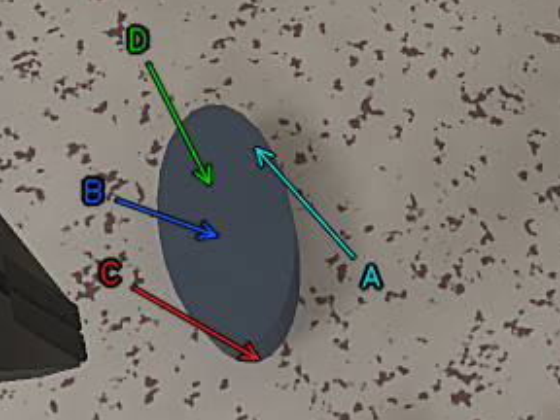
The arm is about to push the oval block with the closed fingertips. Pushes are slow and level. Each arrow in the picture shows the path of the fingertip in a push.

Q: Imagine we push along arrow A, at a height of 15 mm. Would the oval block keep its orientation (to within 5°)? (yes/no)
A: no
